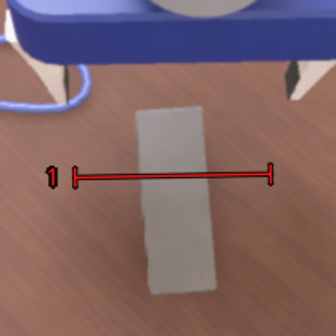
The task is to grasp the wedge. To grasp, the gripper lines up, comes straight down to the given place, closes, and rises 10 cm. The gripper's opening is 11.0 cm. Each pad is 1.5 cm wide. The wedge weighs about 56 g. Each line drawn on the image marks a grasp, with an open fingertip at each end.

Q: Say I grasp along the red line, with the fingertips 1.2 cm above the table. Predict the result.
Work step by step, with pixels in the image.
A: Open fingertips: [75, 177] and [270, 174]
Way in: clear.
The fingers overlap it by 1.4 cm from their tips.
Width at the pads: 3.6 cm
Once gripped, the pads press on it head-on.
Weight: about 56 g
Center of mass: [172, 180], 0.3 cm horizontally from the middle of where it's gripped
The pads can hold that.
Answer: It's held firmly, and lifts cleanly.
